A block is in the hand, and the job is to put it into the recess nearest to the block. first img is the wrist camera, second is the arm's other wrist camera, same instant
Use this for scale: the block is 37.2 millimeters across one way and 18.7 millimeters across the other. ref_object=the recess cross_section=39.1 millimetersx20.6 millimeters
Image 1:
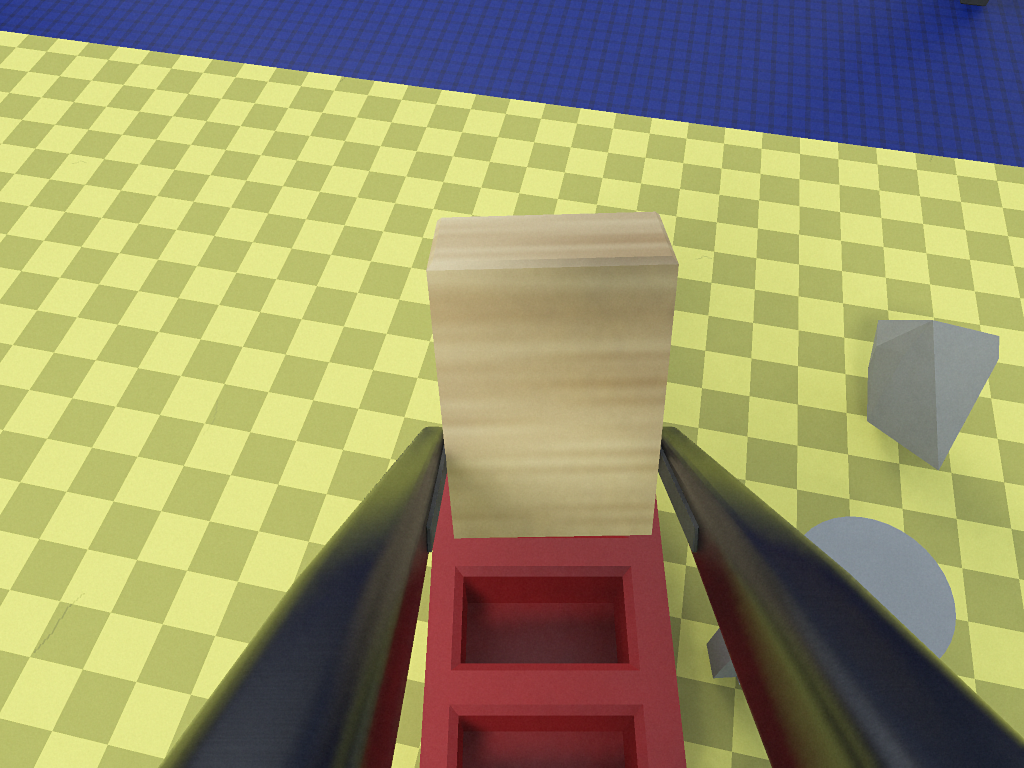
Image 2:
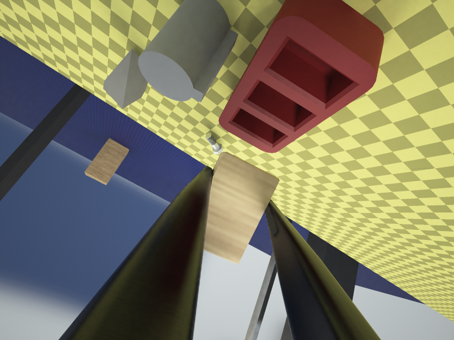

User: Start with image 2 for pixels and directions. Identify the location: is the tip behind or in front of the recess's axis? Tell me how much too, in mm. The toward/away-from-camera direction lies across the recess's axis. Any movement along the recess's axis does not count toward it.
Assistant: behind, 9.6 mm

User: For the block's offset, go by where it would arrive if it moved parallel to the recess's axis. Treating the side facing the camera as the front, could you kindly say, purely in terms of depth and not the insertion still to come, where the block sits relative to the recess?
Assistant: Behind it

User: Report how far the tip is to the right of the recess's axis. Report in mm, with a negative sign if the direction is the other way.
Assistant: -2.7

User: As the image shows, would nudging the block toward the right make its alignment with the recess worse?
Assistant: No

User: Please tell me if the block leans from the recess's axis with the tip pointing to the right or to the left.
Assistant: right

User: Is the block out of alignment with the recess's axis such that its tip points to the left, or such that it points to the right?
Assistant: right

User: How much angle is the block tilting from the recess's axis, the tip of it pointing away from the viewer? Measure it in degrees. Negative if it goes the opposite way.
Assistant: -22

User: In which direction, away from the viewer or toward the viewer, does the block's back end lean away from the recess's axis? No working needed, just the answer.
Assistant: away

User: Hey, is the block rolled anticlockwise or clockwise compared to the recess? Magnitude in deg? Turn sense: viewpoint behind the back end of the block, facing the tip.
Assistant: 0 degrees
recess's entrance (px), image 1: x=544, y=616
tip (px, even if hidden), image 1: x=550, y=505
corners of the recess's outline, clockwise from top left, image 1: x=463, y=573, x=623, y=573, x=630, y=661, x=459, y=661
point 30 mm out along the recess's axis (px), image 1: x=549, y=572
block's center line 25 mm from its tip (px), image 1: x=550, y=404
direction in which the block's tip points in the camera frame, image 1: [0.03, 0.82, 0.57]
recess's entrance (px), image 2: x=277, y=108
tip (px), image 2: x=249, y=164
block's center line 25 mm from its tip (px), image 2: x=232, y=200
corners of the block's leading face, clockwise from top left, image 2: x=223, y=151, x=226, y=151, x=278, y=178, x=269, y=175
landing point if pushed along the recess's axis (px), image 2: x=270, y=115
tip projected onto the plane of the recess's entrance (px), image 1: x=543, y=575

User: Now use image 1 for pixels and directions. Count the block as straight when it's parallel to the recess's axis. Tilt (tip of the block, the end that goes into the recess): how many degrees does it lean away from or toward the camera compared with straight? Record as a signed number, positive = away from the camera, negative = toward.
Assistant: -22°

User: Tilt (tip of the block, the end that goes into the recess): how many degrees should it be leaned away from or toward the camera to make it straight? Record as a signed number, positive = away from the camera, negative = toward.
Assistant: 22°

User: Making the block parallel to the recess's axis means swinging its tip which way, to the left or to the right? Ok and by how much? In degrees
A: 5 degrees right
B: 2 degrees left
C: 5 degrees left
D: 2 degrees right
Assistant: C

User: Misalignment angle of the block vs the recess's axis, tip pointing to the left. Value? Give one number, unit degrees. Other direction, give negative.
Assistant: -5
